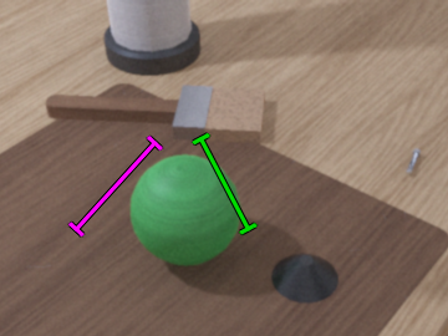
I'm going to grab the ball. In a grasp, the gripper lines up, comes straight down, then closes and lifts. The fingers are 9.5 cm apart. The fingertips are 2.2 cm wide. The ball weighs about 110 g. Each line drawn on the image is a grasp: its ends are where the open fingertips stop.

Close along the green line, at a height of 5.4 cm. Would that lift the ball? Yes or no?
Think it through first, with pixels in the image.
Open fingertips: [201, 138] and [248, 228]
Way in: clear.
The fingers overlap it by 1.4 cm from their tips.
They meet a corner or a slope.
That's too steep for friction to hold.
Answer: No
